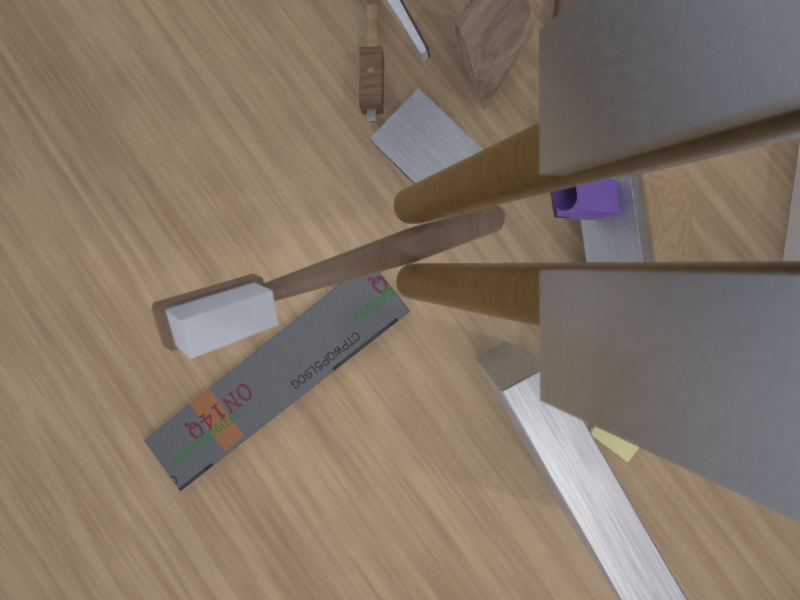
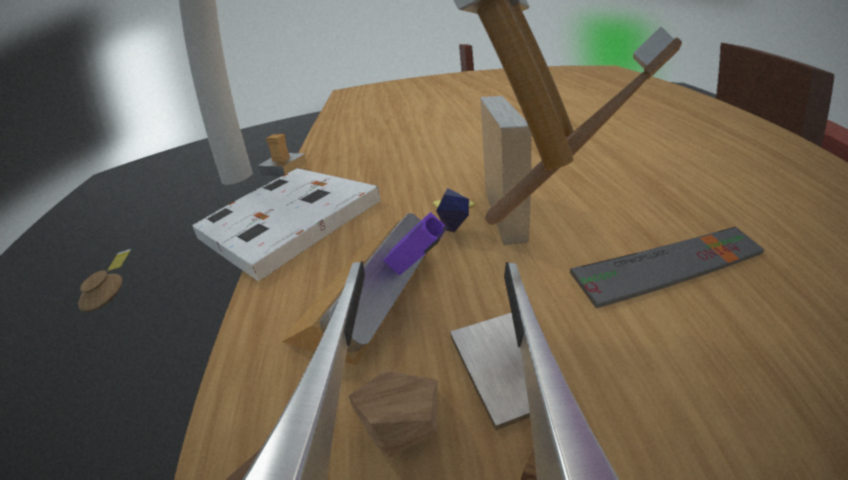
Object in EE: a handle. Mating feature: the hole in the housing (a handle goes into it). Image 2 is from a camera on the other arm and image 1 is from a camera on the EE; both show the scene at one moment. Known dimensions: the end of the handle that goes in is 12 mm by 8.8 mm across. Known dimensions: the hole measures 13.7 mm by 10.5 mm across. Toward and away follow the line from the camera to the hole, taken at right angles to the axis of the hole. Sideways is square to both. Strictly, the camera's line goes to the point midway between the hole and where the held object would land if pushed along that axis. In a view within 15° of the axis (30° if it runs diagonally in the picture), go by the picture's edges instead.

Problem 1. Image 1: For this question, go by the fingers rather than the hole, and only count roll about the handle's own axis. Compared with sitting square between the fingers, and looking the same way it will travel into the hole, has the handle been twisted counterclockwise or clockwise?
clockwise
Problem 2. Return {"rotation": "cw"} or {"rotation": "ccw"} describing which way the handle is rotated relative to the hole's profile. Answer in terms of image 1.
{"rotation": "cw"}
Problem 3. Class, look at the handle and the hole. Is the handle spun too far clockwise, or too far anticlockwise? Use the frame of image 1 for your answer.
clockwise
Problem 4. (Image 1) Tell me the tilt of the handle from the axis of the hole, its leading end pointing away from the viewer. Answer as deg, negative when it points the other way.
+4
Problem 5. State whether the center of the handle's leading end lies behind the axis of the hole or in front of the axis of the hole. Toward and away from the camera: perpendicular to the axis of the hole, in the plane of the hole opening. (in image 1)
Behind
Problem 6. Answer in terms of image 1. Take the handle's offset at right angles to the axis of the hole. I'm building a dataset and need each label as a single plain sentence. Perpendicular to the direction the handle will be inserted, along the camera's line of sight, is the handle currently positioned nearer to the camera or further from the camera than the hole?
It is positioned further from the camera.
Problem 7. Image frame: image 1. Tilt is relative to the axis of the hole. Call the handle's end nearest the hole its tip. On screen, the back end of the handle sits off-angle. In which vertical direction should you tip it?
Up
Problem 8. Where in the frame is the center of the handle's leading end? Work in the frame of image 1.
x=499, y=216
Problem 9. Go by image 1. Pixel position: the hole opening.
x=564, y=194
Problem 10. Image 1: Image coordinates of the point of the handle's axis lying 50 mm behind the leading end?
x=420, y=242
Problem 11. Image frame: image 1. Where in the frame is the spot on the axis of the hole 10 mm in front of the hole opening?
x=552, y=193
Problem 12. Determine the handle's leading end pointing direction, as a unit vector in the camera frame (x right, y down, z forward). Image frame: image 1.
[0.71, -0.31, 0.63]
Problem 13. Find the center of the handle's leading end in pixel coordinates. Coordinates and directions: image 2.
x=488, y=221
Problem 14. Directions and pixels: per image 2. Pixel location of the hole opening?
x=434, y=226
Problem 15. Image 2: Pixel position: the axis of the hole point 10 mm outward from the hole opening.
x=445, y=216
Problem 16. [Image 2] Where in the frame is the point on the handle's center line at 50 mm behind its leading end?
x=558, y=156
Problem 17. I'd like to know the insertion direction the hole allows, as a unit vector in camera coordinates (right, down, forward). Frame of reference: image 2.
[-0.58, 0.51, 0.64]
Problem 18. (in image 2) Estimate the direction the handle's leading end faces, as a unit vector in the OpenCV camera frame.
[-0.64, 0.62, 0.45]
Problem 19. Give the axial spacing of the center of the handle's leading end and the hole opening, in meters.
0.0231 m
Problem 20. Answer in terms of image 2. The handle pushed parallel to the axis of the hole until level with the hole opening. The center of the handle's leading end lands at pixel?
x=461, y=243
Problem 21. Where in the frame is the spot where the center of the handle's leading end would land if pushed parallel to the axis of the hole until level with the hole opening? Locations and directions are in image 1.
x=529, y=218
